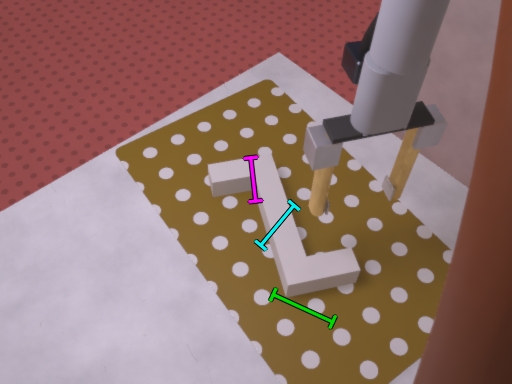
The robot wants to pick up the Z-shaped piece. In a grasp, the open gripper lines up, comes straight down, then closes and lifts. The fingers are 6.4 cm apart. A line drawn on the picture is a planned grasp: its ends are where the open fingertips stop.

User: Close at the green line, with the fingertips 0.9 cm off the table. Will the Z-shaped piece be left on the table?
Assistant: Yes.
